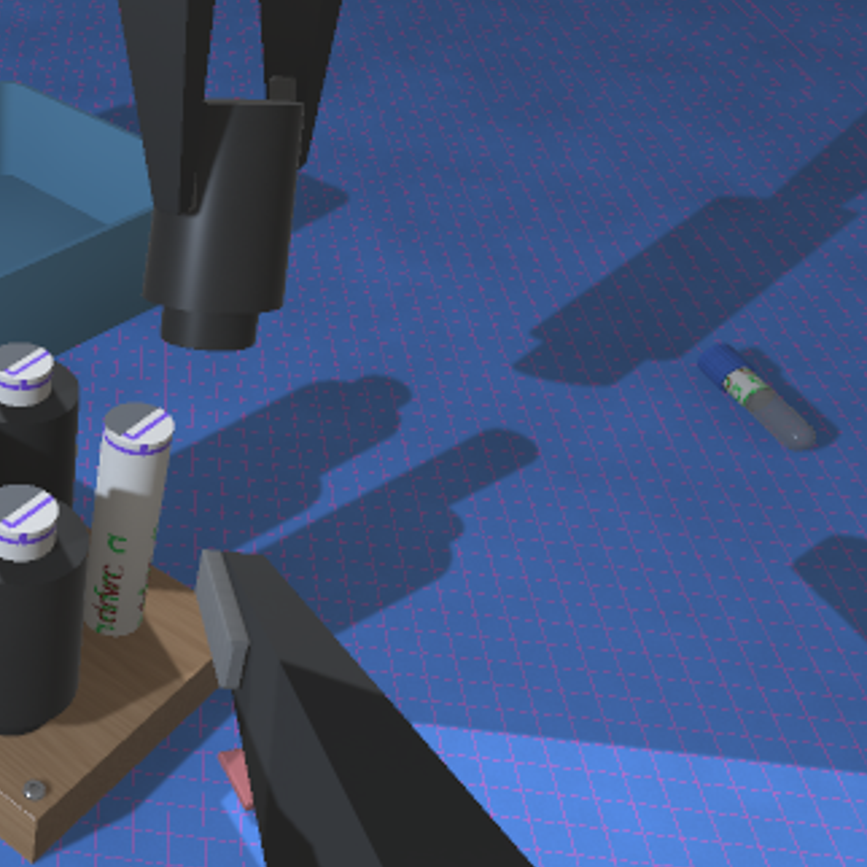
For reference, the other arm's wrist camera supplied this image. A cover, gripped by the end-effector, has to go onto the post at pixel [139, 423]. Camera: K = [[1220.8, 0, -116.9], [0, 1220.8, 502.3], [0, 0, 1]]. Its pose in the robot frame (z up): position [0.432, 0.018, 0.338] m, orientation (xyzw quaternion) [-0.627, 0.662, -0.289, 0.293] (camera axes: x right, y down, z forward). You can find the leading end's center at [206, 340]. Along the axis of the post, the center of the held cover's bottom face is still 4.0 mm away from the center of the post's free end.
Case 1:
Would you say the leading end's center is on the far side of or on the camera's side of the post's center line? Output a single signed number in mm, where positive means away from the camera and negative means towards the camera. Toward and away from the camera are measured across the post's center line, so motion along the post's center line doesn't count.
+32
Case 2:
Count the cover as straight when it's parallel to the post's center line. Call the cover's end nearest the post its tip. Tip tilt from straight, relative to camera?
20° toward the camera.
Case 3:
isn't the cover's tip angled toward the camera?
yes
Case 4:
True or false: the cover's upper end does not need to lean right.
false
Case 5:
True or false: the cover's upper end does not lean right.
true
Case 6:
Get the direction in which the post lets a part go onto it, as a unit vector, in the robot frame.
[0.00, 0.00, -1.00]
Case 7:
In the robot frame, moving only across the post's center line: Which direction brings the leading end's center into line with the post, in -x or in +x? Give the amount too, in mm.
26 mm -x
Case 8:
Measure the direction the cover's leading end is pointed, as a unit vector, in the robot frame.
[-0.35, 0.06, -0.94]
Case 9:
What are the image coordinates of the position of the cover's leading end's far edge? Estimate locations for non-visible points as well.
[208, 330]
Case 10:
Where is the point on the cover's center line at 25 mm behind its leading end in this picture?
[219, 236]
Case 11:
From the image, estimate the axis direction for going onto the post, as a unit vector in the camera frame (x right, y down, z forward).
[0.03, 0.75, 0.66]
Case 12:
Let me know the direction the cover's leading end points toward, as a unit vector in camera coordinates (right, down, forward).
[-0.02, 0.93, 0.36]
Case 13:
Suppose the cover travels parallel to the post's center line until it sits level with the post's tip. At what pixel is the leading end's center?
[204, 353]
